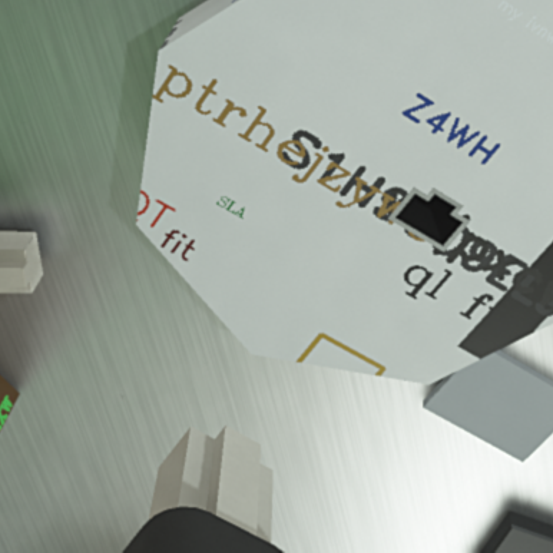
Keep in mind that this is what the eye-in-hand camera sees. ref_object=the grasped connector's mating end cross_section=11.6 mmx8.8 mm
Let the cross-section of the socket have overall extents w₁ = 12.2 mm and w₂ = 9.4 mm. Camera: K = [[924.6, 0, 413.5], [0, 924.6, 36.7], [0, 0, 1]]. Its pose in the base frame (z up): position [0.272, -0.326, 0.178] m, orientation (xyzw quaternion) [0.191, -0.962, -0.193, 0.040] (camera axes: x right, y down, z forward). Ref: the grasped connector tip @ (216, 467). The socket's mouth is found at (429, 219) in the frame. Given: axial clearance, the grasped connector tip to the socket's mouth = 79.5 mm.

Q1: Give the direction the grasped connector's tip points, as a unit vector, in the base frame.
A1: [0.06, 0.16, -0.98]

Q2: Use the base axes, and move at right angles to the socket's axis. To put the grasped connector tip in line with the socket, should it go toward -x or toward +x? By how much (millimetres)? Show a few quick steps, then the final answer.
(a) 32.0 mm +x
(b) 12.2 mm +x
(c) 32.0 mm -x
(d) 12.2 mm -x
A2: Move to the right ≈ 28.5 mm, along [-0.96, -0.29, 0.00]
Move further from the camera ≈ 16.0 mm, along [-0.29, 0.96, 0.00]
x: 28.5 × -0.96 + 16.0 × -0.29 = -32.0 mm
Final answer: c

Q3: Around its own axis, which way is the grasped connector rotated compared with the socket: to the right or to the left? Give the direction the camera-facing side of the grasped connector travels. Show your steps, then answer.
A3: Across its tip, its midline runs from (174, 445) to (257, 488)
Matched to the socket, that would run from (173, 447) to (258, 486)
So it's rolled about 3° to the right
Final answer: Right

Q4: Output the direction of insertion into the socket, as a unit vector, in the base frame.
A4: [0.00, 0.00, -1.00]

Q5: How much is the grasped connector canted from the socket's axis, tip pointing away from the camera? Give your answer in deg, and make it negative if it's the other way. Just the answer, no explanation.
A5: 8

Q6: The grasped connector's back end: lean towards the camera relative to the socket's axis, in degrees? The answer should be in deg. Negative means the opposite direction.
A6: 8

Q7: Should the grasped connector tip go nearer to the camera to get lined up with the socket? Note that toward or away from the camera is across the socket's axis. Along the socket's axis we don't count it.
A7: No

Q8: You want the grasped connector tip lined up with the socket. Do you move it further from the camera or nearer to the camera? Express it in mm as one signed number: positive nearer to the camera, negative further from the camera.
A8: -16.0

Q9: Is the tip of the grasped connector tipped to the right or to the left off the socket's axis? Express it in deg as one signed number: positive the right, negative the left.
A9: -6

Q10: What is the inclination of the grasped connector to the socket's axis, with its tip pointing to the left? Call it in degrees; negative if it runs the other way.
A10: 6

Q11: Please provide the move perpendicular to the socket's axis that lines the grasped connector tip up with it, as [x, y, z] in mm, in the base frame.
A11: [-31.9, 7.1, 0.0]

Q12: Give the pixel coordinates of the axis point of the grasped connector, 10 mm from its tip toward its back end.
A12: (209, 532)

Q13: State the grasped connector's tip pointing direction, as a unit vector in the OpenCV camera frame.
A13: [-0.12, -0.26, 0.96]

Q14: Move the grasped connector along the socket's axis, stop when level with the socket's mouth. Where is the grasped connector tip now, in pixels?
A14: (294, 139)
